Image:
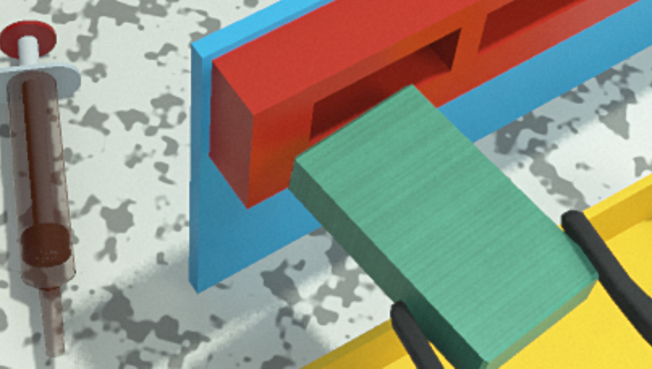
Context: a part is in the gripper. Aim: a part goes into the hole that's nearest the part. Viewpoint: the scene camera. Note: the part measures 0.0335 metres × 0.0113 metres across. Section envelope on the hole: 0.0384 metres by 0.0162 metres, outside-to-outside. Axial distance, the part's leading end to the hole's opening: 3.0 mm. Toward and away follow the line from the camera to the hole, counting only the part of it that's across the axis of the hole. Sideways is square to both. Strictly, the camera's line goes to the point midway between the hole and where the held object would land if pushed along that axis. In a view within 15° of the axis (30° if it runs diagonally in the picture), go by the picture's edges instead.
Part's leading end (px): (348, 133)
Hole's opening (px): (385, 86)
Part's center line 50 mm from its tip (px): (516, 305)
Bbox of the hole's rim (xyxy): [308, 27, 461, 146]
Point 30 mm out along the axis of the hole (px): (471, 190)
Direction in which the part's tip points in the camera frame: [-0.62, -0.63, 0.47]
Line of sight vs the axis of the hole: 65.2 degrees
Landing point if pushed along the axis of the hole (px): (340, 123)
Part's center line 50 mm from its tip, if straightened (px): (494, 317)
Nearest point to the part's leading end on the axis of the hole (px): (393, 96)
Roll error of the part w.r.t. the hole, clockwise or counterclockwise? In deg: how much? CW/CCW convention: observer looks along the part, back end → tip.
Clockwise, 4.3 degrees
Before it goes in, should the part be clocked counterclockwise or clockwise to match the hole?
counterclockwise
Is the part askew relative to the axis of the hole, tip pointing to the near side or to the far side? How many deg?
Near side, 4.4 degrees
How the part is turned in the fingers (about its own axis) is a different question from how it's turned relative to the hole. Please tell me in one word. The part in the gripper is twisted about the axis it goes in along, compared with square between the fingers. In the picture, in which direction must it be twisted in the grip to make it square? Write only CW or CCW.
CCW
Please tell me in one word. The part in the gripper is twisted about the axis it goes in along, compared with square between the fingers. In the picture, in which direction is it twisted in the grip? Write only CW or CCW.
CW
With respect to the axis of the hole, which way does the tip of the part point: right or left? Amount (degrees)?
Left, 5.4 degrees
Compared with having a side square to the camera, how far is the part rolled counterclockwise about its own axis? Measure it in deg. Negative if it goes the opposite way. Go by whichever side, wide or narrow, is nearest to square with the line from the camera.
-30.8
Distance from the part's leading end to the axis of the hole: 12.5 mm
